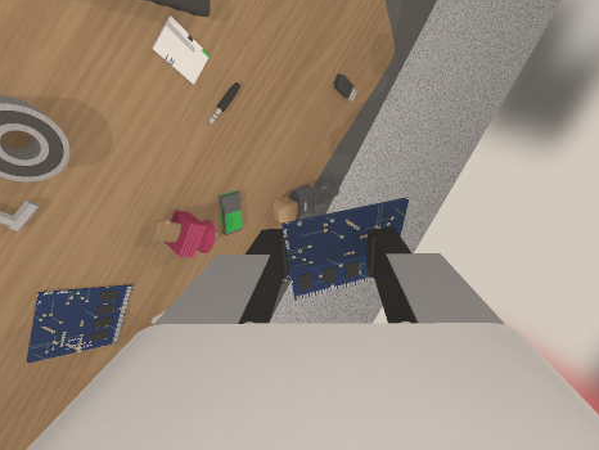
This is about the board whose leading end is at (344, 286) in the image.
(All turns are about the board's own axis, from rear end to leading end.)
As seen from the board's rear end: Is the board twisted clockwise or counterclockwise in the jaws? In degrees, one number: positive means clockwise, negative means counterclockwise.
-17

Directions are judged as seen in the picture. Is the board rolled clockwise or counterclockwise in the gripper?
Counterclockwise

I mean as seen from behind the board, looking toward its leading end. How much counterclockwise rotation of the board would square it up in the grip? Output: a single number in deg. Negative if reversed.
-17

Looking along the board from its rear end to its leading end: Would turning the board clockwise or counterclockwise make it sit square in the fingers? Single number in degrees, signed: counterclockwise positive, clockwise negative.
-17
